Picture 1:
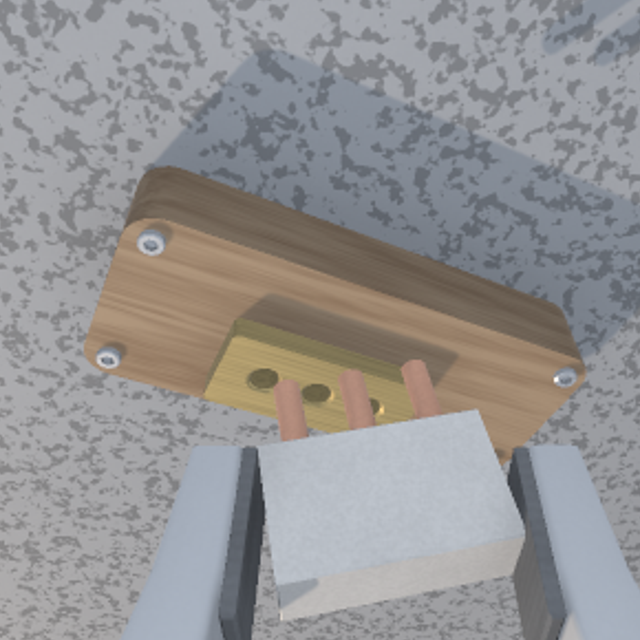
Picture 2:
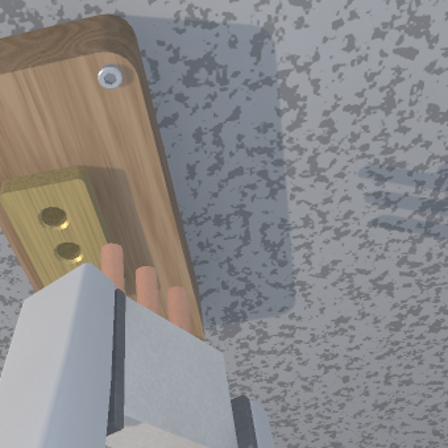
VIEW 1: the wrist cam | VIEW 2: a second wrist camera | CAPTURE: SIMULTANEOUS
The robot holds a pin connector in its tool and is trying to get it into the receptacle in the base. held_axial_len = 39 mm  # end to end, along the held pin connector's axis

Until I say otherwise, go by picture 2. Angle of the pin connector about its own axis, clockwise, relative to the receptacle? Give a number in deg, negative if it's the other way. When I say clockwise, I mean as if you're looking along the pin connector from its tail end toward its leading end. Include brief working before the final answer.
Across its leading end, its midline runs from (138, 275) to (153, 268)
Matched to the receptacle, that would run from (136, 273) to (154, 270)
So it's rolled about 26° counterclockwise
Answer: -26
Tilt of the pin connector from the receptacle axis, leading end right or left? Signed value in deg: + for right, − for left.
-3
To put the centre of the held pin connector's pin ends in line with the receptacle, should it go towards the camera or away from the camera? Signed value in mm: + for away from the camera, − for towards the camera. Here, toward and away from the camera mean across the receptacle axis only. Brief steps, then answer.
Picture 2: leading end at (145, 271), receptacle at (68, 252)
Picture 1: leading end at (350, 377), receptacle at (316, 395)
Let g be the gap along the axis, d the offset away from picture 2's camera, and s the offset to the right in picture 2
s ≈ 18.6 mm
In picture 2 it looks 2.7 mm out along the axis: 0.72 g + 0.69 d - 0.06 s = 2.7
In picture 1 it looks 6.3 mm across the axis (right is positive): 0.76 d + 0.65 s = 6.3
Solving: g = 12.6 mm, d = -7.6 mm
Answer: +7.6
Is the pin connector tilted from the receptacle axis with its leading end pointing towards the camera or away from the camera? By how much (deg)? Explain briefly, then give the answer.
If it were straight, the pin connector would be seen about 48° from end-on
It's seen about 57° from end-on
Its tail end leans 57 - 48 = 9° away from the camera, so its leading end points towards the camera
Answer: towards, 9 degrees
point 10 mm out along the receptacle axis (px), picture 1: (317, 432)
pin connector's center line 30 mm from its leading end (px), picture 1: (388, 524)
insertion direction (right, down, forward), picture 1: [-0.05, -0.64, 0.77]
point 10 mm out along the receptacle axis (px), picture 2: (66, 282)
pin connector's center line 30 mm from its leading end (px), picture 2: (155, 400)
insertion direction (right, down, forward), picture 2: [-0.01, -0.66, 0.75]
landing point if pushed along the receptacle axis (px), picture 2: (144, 233)
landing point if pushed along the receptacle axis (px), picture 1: (347, 330)
